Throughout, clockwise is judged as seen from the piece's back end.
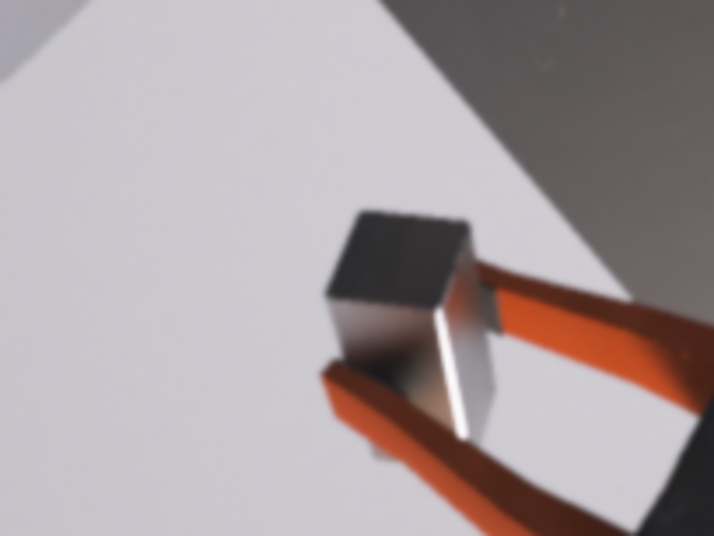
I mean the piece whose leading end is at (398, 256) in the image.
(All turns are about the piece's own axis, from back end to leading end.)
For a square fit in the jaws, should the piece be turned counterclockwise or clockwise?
Counterclockwise
